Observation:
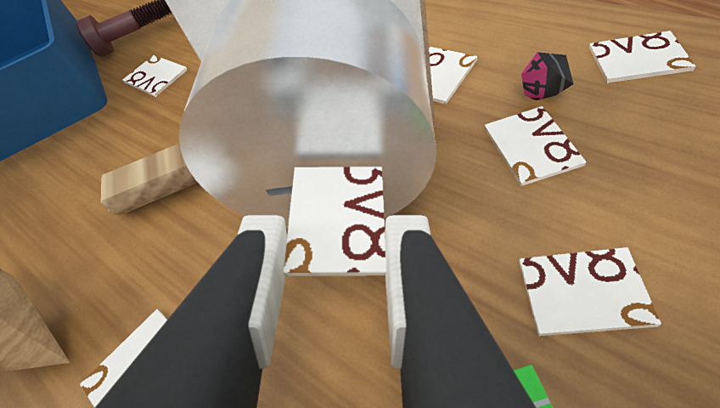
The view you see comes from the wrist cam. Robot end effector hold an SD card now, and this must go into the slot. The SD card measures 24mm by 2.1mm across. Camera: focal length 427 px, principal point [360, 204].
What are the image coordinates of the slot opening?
[306, 187]
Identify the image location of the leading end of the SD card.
[338, 169]
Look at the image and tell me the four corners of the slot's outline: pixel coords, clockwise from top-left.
[265, 189], [345, 179], [348, 186], [269, 196]
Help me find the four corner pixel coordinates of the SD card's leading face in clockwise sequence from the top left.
[294, 166], [381, 166], [381, 171], [295, 171]
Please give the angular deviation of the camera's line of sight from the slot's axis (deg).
52
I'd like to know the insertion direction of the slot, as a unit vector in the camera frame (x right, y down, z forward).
[0.00, -0.81, 0.59]
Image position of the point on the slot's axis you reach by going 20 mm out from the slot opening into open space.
[301, 244]
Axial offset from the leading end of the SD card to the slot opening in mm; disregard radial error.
3 mm
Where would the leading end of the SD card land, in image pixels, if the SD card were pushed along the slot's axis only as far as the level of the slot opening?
[338, 162]
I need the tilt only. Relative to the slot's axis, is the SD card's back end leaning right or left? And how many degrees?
0 deg
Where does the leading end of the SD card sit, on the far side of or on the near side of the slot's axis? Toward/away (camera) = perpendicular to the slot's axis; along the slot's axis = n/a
Near side
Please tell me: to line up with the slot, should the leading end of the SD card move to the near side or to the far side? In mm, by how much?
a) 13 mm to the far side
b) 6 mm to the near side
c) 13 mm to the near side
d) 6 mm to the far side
a
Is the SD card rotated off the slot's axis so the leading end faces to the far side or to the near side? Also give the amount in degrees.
1 deg to the near side
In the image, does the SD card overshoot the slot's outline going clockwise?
Yes.
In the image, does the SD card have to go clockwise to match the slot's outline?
No.
